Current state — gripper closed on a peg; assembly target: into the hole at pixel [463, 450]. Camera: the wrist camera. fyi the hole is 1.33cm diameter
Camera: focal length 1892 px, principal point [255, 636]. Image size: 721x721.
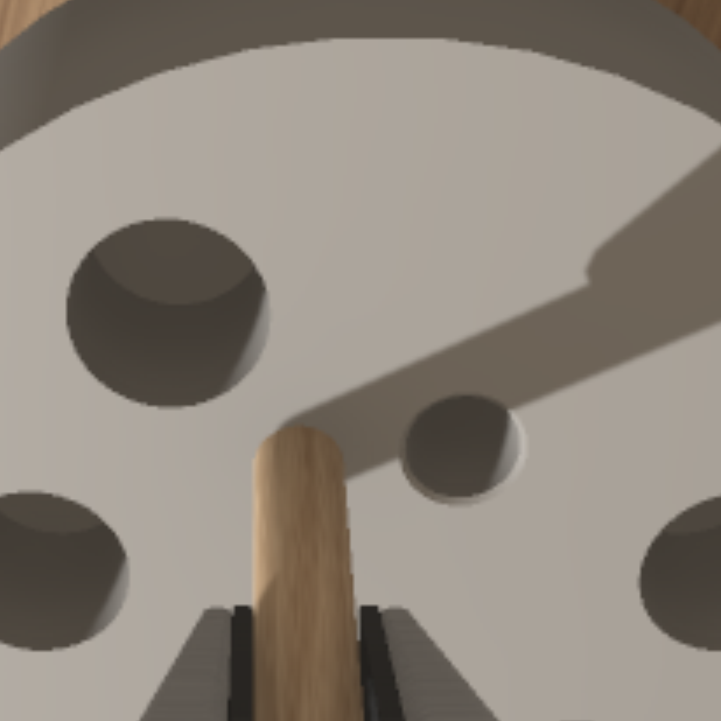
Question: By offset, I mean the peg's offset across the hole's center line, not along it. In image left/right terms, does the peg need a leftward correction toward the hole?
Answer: No
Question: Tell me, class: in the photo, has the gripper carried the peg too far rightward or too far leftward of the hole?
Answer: It has carried it too far leftward.
